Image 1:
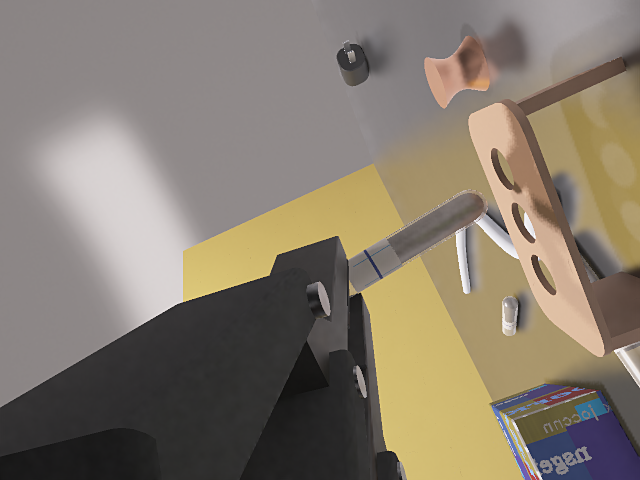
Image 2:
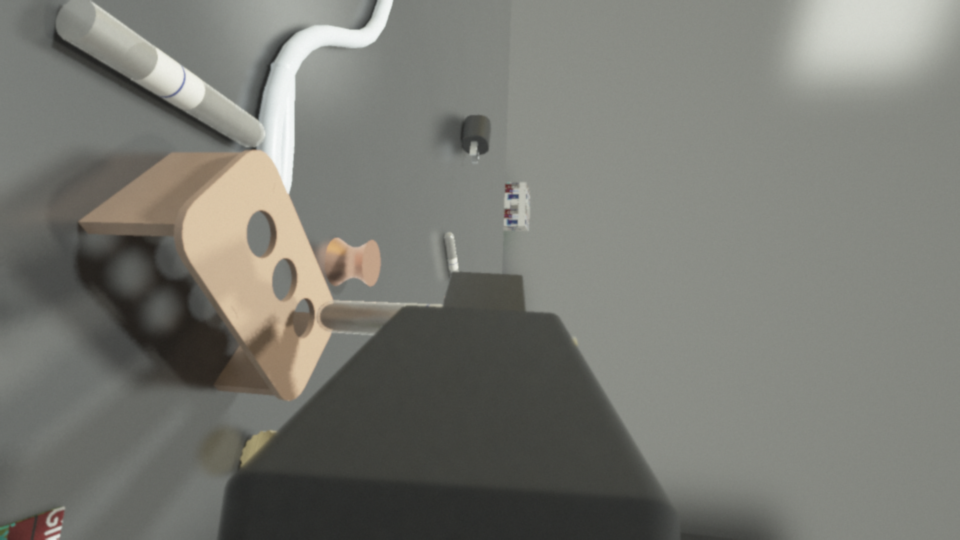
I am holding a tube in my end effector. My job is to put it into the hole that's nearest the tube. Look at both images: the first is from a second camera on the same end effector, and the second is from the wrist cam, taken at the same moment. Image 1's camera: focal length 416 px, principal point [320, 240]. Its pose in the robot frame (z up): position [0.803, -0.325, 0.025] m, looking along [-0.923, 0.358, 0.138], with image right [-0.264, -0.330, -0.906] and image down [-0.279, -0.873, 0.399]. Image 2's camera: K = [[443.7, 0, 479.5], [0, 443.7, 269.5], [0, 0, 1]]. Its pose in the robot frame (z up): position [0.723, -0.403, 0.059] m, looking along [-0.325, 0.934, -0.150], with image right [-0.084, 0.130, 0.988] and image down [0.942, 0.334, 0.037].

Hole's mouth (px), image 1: [501, 169]
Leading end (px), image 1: [483, 197]
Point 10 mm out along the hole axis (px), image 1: [463, 185]
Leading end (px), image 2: [319, 315]
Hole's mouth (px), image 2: [304, 318]
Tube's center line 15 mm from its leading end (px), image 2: [368, 318]
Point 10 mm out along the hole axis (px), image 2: [337, 320]
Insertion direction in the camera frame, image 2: [-0.99, -0.04, 0.15]
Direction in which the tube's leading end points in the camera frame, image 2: [-0.95, -0.01, 0.30]
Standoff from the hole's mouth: 7.2 mm
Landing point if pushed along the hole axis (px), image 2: [295, 314]
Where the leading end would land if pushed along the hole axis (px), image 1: [512, 185]
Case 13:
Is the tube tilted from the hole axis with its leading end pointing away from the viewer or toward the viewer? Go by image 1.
Away
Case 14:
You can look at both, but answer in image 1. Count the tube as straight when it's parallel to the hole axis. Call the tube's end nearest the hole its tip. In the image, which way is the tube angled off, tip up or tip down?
Tip up
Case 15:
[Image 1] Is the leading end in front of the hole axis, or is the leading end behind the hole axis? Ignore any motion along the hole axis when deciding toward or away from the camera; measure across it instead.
In front
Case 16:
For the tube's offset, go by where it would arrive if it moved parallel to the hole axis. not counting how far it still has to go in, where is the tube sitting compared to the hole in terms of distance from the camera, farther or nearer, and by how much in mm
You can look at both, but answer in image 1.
nearer, 1.8 mm
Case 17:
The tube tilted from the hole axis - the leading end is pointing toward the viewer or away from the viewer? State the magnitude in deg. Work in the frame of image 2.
Away, 9°
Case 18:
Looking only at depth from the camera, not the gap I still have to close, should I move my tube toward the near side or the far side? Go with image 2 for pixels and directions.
Toward the far side.
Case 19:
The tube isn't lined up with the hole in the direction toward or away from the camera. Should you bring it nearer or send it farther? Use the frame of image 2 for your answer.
Farther
